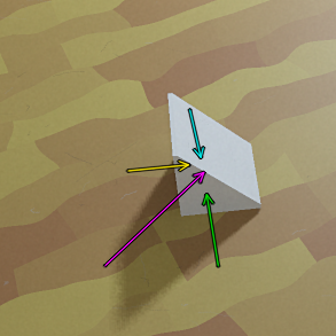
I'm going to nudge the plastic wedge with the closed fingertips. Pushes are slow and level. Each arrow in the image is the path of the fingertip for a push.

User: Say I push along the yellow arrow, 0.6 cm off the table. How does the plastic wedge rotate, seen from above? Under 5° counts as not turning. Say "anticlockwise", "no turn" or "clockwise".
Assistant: clockwise
